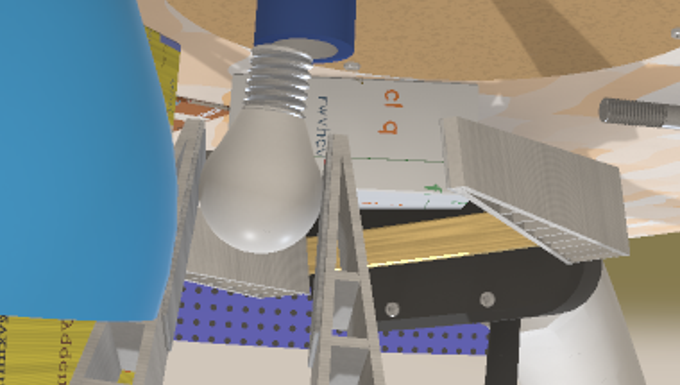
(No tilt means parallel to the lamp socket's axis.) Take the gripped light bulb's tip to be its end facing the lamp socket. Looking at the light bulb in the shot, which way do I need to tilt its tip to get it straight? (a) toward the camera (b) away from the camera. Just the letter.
b

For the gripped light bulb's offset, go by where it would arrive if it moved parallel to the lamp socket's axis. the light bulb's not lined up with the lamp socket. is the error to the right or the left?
to the left

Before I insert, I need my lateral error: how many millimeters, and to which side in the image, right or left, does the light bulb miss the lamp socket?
3.8 mm, left

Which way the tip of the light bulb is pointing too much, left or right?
It points too much to the right.

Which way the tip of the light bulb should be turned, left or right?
It should be turned to the left.

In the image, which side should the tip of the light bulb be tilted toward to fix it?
Left
